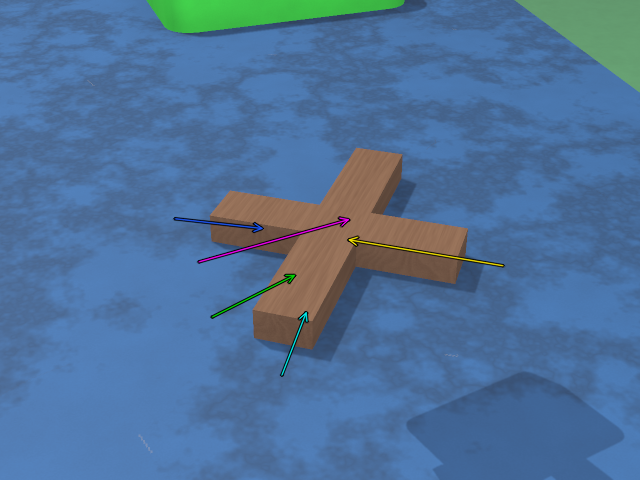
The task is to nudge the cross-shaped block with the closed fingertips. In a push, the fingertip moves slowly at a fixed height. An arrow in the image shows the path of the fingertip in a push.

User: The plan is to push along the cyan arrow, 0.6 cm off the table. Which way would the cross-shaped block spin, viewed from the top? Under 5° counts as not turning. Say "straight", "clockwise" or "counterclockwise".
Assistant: straight
